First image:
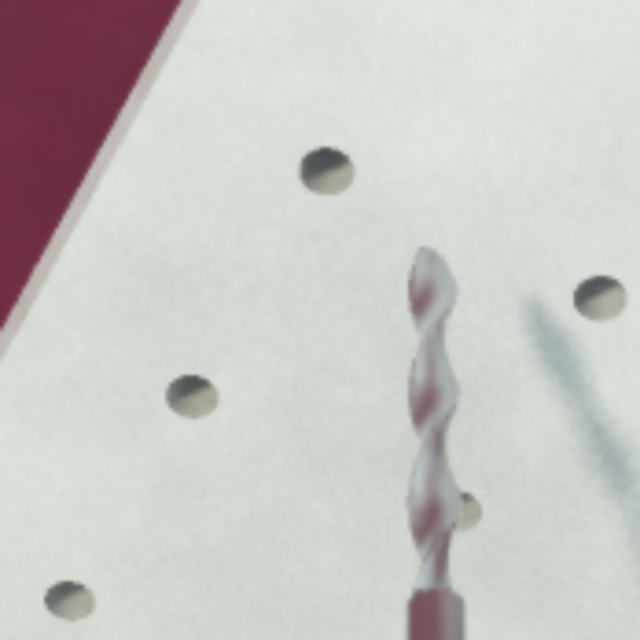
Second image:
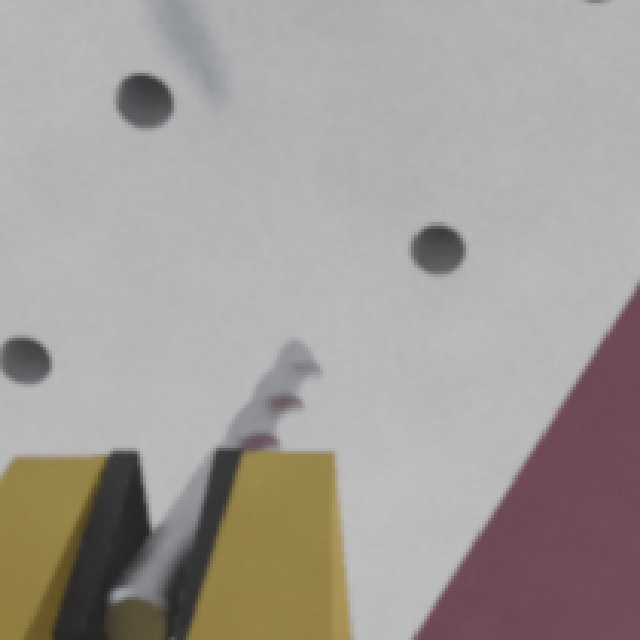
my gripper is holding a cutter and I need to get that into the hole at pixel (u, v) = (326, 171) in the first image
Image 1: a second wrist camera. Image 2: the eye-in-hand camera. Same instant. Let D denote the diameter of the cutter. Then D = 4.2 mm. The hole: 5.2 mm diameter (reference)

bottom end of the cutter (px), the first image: [433, 261]
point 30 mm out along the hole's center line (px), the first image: [291, 374]
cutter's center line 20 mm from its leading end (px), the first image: [434, 456]
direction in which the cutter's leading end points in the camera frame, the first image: [-0.05, -0.59, 0.80]
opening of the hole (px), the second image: [438, 250]
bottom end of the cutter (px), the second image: [304, 360]
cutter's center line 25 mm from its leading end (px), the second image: [250, 445]
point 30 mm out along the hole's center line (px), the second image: [424, 405]
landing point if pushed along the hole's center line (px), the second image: [322, 272]
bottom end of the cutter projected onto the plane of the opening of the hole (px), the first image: [442, 150]
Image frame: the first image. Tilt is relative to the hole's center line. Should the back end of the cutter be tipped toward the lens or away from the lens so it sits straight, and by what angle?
Toward the lens, 12.5°
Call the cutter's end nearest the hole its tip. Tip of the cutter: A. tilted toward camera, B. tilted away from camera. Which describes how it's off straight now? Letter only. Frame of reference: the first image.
A
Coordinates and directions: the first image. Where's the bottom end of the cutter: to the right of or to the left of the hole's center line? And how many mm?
10.3 mm right
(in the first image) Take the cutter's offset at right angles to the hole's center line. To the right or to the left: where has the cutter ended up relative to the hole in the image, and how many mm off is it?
To the right, 10.3 mm
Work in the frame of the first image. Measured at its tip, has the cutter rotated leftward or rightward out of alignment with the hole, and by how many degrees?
Leftward, 4.4°
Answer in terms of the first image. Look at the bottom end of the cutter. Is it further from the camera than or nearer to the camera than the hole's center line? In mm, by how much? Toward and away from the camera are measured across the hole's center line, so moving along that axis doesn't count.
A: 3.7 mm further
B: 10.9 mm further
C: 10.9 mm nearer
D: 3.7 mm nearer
D
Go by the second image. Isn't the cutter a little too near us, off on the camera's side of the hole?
No
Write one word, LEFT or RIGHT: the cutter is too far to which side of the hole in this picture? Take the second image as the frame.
LEFT
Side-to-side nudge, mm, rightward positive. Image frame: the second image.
10.1 mm
